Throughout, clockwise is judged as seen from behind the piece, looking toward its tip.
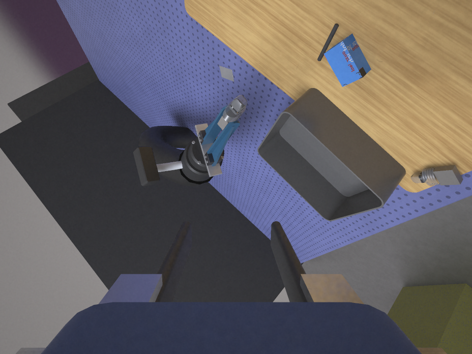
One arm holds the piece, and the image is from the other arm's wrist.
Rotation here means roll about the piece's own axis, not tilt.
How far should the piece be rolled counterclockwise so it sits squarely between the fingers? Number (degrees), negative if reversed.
26
